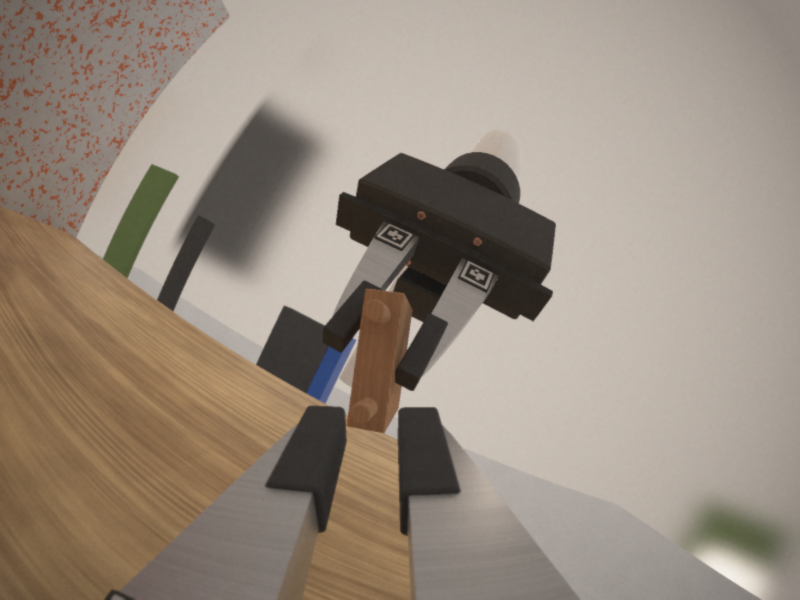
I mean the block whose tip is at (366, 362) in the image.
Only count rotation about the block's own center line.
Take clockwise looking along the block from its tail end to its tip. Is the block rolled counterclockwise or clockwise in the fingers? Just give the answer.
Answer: Clockwise

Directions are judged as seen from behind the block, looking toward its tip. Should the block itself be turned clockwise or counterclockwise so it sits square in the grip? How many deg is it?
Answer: Counterclockwise, 20°

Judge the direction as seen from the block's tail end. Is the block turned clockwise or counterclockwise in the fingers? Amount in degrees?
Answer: Clockwise, 20°
